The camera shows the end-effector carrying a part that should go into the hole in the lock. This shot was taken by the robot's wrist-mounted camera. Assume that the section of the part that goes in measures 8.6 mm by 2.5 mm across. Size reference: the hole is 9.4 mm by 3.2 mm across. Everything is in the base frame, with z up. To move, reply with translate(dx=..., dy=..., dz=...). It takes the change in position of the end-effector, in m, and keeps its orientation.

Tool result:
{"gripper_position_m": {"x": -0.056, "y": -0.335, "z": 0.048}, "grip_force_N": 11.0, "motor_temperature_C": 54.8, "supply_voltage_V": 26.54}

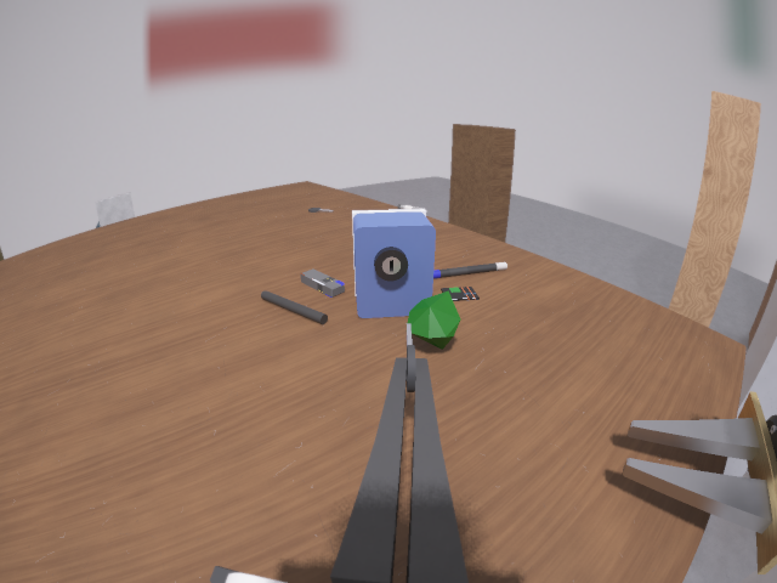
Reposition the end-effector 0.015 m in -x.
translate(dx=-0.015, dy=0.000, dz=0.000)
